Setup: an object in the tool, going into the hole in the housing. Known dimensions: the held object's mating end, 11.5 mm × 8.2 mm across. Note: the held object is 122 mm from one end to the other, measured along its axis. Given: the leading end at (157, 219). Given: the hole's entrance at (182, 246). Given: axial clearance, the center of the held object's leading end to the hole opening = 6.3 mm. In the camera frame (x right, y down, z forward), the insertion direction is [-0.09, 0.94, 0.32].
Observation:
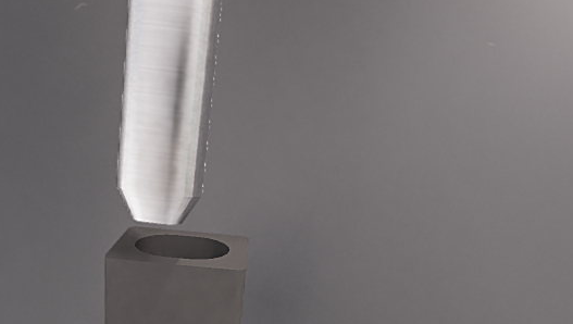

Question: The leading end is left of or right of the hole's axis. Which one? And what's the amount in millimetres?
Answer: left, 3.8 mm

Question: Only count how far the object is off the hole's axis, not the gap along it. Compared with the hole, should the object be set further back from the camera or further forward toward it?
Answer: Further back

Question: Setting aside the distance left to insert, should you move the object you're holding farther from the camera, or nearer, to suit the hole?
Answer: Farther

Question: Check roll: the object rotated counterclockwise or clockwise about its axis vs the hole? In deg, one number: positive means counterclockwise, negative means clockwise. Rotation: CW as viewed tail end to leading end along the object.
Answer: -5

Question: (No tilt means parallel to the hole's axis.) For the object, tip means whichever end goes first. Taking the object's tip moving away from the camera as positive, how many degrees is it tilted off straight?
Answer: -6°

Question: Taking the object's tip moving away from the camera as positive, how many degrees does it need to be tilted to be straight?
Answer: 6°

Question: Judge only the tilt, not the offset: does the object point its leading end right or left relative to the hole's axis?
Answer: left

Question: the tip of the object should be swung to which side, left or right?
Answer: right

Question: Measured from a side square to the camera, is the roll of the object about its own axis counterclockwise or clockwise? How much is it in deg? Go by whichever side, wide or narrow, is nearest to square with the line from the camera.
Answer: clockwise, 15°
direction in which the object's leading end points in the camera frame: [-0.12, 0.97, 0.22]
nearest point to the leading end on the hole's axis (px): (184, 206)
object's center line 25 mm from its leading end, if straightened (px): (164, 19)
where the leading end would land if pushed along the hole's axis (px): (155, 263)
